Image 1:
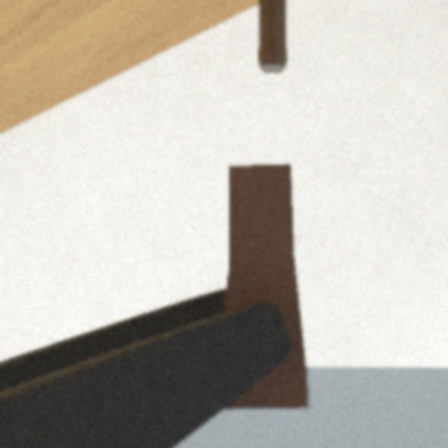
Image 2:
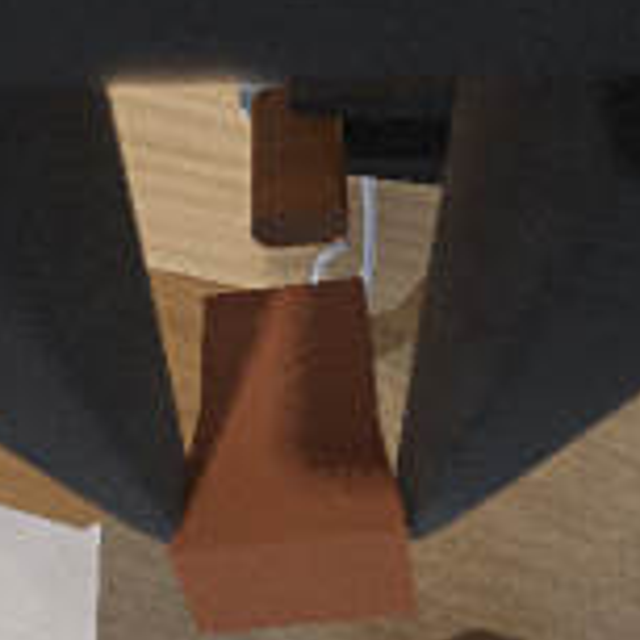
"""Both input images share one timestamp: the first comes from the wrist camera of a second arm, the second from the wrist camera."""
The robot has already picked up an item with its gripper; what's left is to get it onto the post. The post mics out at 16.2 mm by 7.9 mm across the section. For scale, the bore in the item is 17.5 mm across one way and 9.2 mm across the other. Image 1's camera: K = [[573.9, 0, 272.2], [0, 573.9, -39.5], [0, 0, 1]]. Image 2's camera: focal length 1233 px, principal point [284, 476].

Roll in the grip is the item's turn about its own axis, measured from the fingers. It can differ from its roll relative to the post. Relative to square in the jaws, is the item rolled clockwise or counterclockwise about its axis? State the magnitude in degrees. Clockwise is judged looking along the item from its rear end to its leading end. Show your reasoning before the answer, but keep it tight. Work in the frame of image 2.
Across its leading end, its midline runs from [211, 331] to [368, 312]
Square in the fingers, that would run from [210, 323] to [369, 319]
So it's rolled about 8° counterclockwise
So: 8° counterclockwise
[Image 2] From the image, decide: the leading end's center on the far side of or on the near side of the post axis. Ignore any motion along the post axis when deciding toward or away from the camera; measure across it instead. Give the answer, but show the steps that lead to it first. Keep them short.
Image 2: leading end at [289, 321], post at [300, 232]
Image 1: leading end at [262, 165], post at [272, 69]
Let g be the gap along the axis, d the offset away from image 2's camera, and s the offset to the right in image 2
s ≈ -1.9 mm
In image 2 it looks 12.8 mm out along the axis: 0.62 g + 0.78 d + 0.01 s = 12.8
In image 1 it looks 23.6 mm out along the axis: 0.98 g + 0.01 d - 0.18 s = 23.6
Solving: g = 23.8 mm, d = -2.4 mm
So: Near side
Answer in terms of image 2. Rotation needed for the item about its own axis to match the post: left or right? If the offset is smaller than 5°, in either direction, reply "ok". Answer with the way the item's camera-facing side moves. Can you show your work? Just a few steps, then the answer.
Across its leading end, its midline runs from [211, 331] to [368, 312]
Matched to the post, that would run from [211, 328] to [369, 314]
So it's rolled about 2° left
So: ok
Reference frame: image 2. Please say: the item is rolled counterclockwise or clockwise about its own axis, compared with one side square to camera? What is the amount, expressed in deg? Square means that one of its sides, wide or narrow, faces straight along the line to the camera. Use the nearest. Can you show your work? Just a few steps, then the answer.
Across its leading end, its midline runs from [211, 331] to [368, 312]
Square to the camera, that would run from [210, 324] to [369, 319]
So it's rolled about 7° counterclockwise
So: 7° counterclockwise
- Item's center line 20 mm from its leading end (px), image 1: [263, 253]
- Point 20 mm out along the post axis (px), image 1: [272, 149]
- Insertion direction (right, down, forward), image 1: [0.00, -0.93, 0.36]
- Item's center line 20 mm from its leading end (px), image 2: [292, 424]
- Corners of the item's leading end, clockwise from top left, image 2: [201, 294], [363, 274], [373, 347], [221, 365]
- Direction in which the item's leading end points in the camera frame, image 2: [-0.02, -0.78, 0.63]
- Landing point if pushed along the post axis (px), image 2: [287, 220]
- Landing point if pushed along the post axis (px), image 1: [262, 71]
